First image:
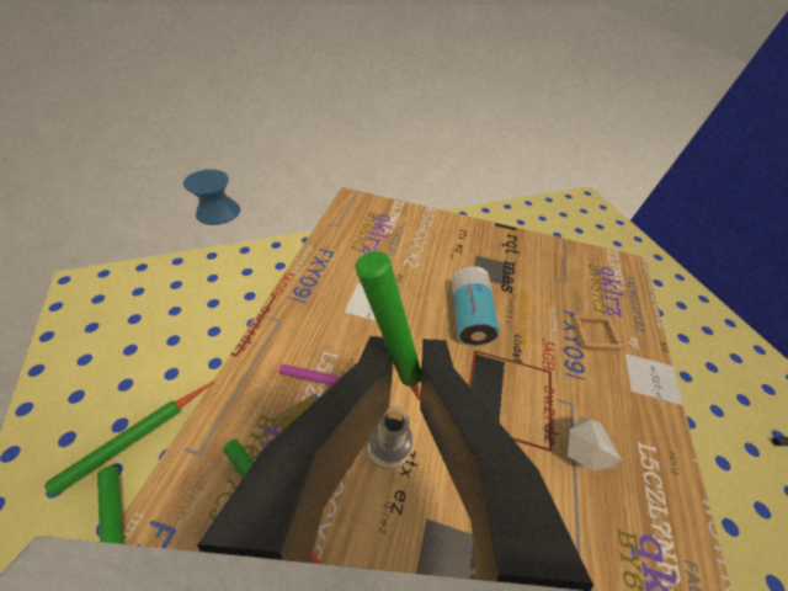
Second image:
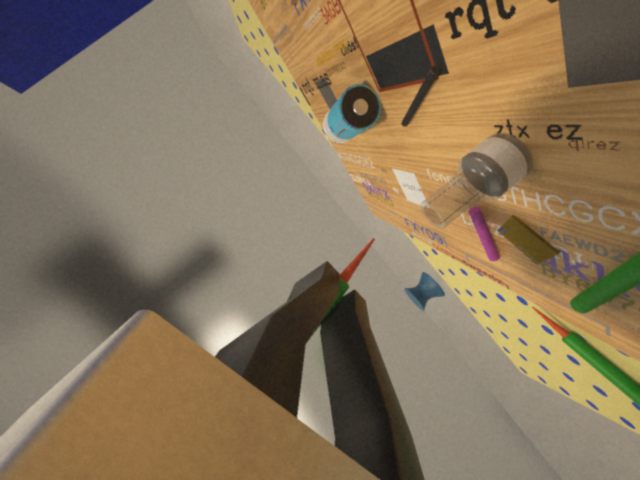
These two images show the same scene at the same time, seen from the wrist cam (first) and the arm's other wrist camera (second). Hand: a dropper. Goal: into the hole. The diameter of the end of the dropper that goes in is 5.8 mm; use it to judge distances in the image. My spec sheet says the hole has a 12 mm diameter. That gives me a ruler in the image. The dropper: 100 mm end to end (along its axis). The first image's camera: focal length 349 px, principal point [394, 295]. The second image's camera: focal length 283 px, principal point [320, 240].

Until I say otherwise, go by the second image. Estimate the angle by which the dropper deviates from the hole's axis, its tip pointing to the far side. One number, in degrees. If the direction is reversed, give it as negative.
-5
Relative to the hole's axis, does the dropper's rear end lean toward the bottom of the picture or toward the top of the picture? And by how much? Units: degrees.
14° down
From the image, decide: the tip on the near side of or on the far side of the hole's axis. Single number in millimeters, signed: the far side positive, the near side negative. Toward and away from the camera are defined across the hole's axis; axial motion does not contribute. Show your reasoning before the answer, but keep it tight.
The second image: tip at [374, 238], hole at [432, 215]
The first image: tip at [418, 399], hole at [394, 420]
Let g be the gap along the axis, d the offset away from the second image's camera, and s the offset downward in the second image
s ≈ -9.2 mm
In the second image it looks 28.0 mm out along the axis: 0.92 g + 0.38 d + 0.01 s = 28.0
In the first image it looks 12.5 mm out along the axis: 0.33 g + 0.79 d - 0.51 s = 12.5
Solving: g = 32.0 mm, d = -3.5 mm
Final answer: -3.5
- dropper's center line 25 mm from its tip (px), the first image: [411, 377]
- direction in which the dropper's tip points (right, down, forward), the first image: [0.18, 0.60, 0.77]
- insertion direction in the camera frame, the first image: [-0.07, 0.63, 0.78]
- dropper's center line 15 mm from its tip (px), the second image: [356, 262]
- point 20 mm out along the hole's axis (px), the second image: [402, 239]
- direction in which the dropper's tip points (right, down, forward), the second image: [0.61, -0.79, 0.00]
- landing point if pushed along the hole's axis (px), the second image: [422, 200]
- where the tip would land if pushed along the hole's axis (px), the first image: [411, 421]
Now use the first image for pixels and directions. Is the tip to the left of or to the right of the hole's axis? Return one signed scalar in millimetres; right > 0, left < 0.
9.5
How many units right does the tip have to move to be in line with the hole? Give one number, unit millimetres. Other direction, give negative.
-9.5
